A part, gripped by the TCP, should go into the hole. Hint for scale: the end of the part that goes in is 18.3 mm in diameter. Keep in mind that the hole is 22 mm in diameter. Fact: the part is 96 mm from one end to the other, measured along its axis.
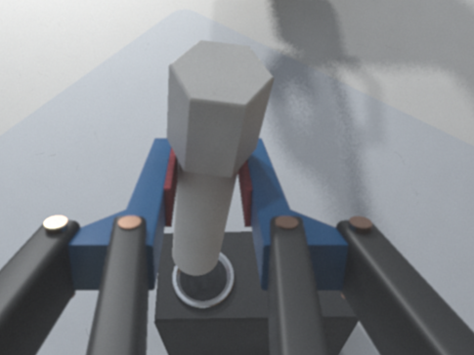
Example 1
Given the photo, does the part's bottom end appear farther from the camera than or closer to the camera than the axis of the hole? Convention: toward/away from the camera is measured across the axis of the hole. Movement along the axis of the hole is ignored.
Closer

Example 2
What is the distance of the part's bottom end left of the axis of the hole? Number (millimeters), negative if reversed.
1.7

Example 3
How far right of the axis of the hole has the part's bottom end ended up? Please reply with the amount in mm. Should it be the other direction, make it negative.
-1.7

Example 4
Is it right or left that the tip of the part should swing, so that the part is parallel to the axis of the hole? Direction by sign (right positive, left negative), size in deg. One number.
8

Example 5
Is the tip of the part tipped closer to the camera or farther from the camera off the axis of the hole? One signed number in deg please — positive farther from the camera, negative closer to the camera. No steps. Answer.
0
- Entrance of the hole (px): (203, 275)
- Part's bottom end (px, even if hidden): (195, 254)
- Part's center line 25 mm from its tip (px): (200, 221)
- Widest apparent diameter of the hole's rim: 49 px
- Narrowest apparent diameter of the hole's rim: 46 px
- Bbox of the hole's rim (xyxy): [179, 253, 227, 299]
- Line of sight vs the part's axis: 27 degrees
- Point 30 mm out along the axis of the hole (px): (198, 246)
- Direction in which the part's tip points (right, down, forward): [-0.08, 0.66, 0.74]
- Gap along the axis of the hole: 34.1 mm
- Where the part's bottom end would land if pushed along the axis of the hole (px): (201, 287)
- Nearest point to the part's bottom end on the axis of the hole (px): (198, 241)
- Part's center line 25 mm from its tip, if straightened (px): (190, 223)
